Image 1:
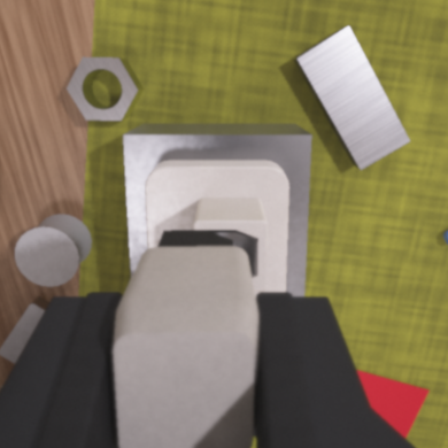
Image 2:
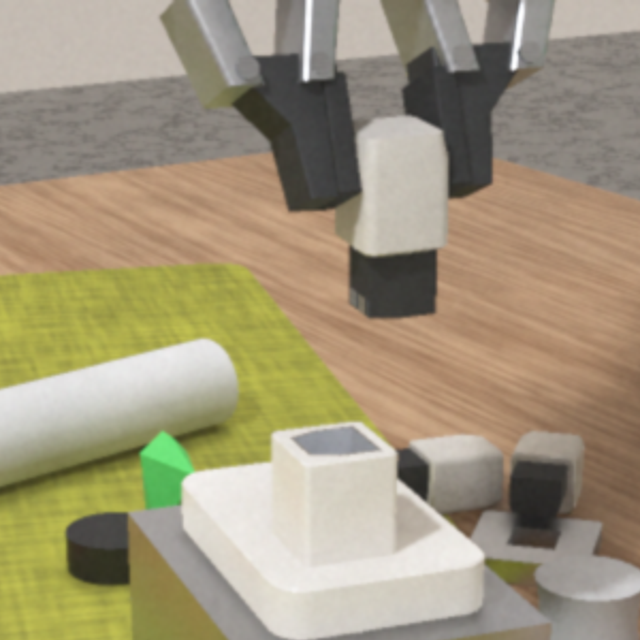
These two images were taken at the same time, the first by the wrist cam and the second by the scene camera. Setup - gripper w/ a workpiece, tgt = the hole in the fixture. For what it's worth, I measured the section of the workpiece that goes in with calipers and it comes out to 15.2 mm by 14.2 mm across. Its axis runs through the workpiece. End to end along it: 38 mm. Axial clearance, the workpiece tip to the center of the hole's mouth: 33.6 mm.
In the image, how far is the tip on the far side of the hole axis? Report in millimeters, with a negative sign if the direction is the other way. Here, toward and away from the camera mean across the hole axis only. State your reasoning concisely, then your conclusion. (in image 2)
Image 2: tip at (390, 308), hole at (333, 442)
Image 1: tip at (198, 263), hole at (230, 257)
Let g be the gap along the axis, d the offset away from image 2's camera, and s the offset to the right in image 2
s ≈ 11.7 mm
In image 2 it looks 28.0 mm out along the axis: 0.94 g + 0.34 d = 28.0
In image 1 it looks 1.3 mm out along the axis: 0.42 g + 0.83 d - 0.36 s = 1.3
Solving: g = 33.5 mm, d = -10.3 mm
=> -10.3

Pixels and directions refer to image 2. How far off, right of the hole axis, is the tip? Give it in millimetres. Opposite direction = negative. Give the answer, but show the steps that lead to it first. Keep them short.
Tip at (390, 308), hole at (333, 442)
Gap along the axis ≈ 33.6 mm
Pushed straight in, it lands at (387, 459)
Its miss has a component of 53.9 px right
Scale that way ≈ 4.62 px/mm
Offset = 53.9 / 4.62 = 11.7 mm
=> 11.7

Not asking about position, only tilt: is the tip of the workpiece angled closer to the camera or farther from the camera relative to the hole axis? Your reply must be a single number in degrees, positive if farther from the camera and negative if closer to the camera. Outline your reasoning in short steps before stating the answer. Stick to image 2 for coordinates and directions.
If it were straight, the workpiece would be seen about 74° from end-on
It's seen about 72° from end-on
Its rear end leans 74 - 72 = 2° closer to the camera, so its tip points farther from the camera
=> 2
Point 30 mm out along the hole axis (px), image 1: (231, 314)
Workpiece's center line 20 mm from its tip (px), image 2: (390, 214)
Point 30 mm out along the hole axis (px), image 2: (334, 310)
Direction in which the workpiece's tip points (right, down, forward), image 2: [0.01, 0.92, 0.39]
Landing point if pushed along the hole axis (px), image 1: (206, 212)
